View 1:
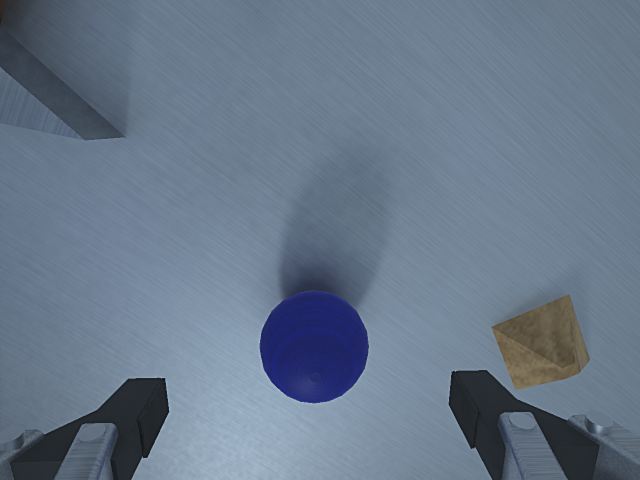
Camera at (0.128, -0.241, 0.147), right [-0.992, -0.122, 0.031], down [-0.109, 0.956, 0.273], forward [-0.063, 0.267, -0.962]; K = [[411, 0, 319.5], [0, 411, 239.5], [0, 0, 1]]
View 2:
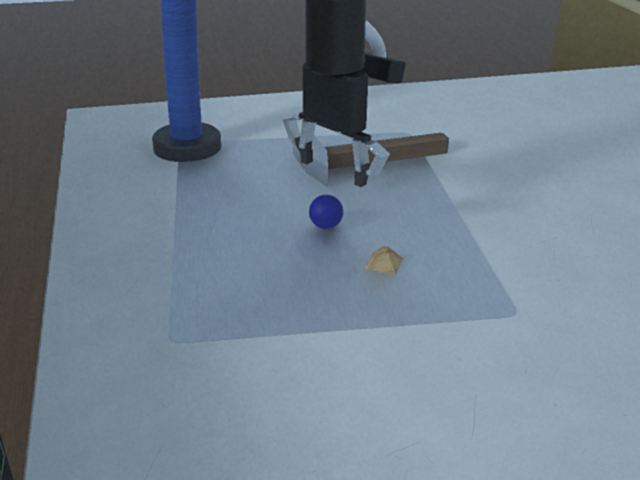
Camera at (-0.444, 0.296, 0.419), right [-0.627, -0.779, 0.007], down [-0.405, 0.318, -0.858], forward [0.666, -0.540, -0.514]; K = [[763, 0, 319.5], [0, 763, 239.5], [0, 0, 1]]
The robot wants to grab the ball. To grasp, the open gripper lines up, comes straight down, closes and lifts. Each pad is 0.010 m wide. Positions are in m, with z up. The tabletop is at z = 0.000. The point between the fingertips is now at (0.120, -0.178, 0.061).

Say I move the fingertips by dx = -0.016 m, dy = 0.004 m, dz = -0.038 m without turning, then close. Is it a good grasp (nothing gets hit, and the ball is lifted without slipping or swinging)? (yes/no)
yes
